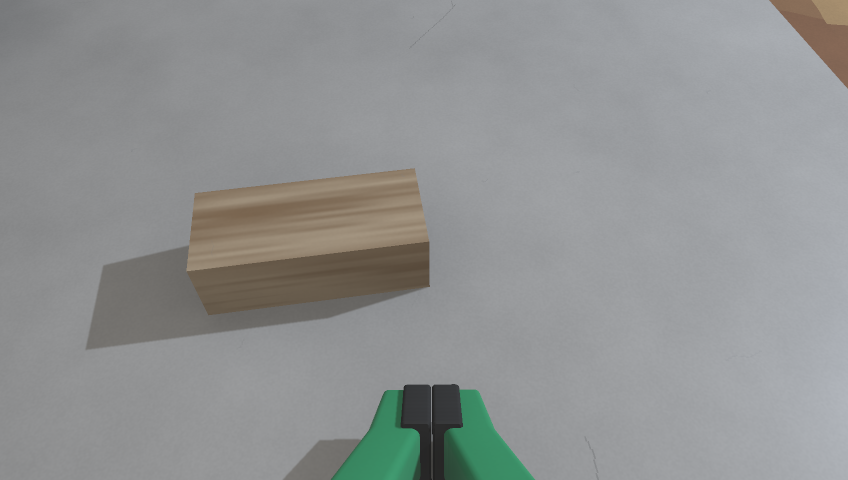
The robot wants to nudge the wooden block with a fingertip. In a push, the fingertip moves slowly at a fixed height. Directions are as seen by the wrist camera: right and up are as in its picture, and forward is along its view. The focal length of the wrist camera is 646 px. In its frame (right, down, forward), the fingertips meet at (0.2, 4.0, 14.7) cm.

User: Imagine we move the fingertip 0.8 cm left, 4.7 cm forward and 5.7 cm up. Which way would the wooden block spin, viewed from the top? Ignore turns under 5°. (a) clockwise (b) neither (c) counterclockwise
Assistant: c

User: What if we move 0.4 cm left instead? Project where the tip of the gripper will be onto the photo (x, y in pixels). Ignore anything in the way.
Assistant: (416, 412)
